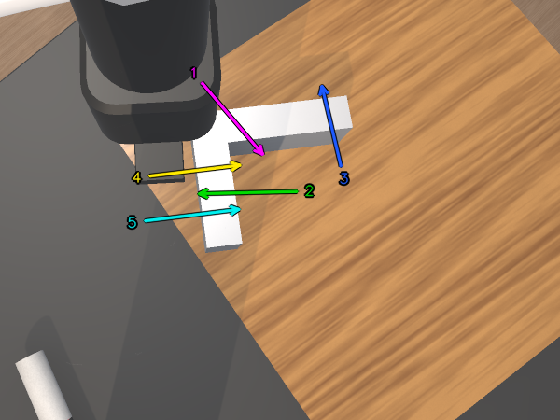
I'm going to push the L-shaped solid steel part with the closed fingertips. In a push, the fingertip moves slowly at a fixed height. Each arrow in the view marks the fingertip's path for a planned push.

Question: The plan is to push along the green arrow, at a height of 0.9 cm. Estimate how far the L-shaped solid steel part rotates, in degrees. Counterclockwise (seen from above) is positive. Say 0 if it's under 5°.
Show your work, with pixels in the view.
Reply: The push goes from [296, 191] to [199, 193].
In the view, it goes mostly left.
The center of mass is at [247, 155].
The push's line passes below the center of mass.
Pushing left, below the center of mass, turns it clockwise.
Answer: -13
